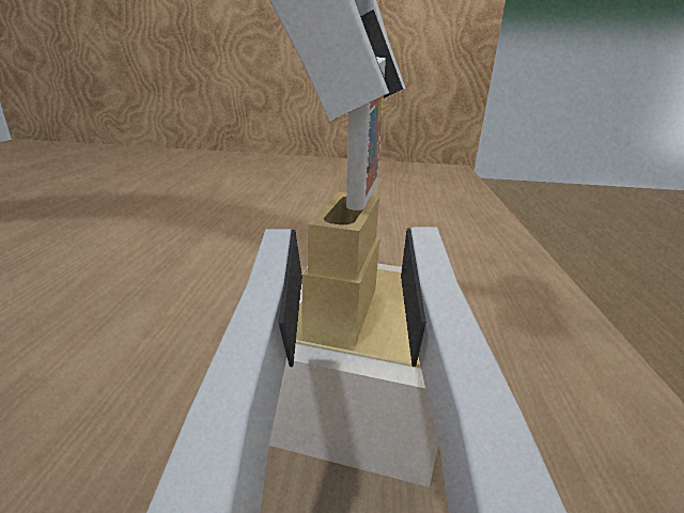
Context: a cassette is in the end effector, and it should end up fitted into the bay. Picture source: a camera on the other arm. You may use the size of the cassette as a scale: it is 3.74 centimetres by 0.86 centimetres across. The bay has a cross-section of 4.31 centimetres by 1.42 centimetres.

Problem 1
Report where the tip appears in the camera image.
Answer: (362, 194)

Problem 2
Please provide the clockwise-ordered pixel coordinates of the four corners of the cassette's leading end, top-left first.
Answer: (362, 179), (378, 181), (362, 211), (344, 209)

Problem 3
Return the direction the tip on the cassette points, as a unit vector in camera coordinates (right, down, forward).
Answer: [-0.01, 0.84, 0.54]

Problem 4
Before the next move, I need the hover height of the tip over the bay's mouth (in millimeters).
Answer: 4 mm

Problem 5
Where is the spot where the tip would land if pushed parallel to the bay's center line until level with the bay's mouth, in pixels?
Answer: (362, 201)

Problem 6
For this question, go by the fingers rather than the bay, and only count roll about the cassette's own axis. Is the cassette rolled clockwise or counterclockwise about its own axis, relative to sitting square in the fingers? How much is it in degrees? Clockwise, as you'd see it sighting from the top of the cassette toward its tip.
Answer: 0.0°

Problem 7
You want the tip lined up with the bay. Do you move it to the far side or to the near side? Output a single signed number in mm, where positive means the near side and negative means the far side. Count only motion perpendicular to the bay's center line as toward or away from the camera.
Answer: 12

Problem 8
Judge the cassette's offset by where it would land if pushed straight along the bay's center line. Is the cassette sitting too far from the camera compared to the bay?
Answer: Yes

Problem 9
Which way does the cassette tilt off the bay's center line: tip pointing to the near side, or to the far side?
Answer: far side
